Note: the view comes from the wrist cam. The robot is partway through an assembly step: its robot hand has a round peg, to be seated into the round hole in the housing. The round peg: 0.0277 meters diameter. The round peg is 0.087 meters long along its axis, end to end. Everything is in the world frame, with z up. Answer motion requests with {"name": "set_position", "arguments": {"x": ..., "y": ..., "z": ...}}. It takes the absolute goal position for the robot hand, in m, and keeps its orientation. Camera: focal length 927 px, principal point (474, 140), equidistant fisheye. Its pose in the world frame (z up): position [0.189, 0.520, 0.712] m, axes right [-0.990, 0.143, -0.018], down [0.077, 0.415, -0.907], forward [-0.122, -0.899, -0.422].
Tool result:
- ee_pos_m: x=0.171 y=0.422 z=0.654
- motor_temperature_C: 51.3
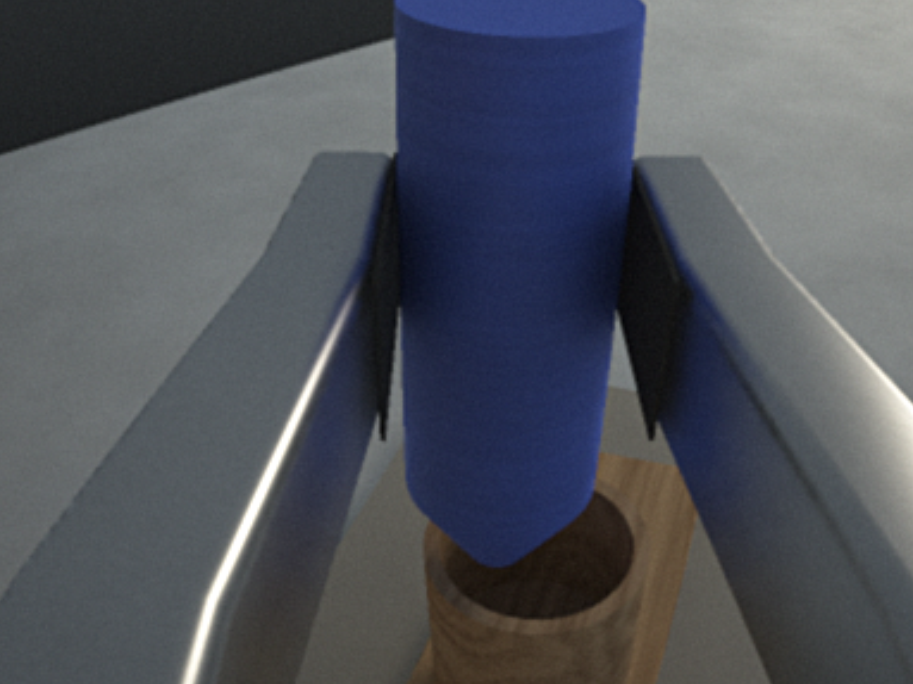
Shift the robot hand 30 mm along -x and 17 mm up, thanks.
{"name": "set_position", "arguments": {"x": 0.141, "y": 0.422, "z": 0.671}}

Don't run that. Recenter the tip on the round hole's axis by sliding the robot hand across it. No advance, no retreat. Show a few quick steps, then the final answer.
Now at x=0.171 y=0.422 z=0.654
Move by x=-0.007 y=-0.001 z=0.000
x: 0.171 - 0.007 = 0.164
y: 0.422 - 0.001 = 0.421
z: 0.654 + 0.000 = 0.654
Answer: {"name": "set_position", "arguments": {"x": 0.164, "y": 0.421, "z": 0.654}}
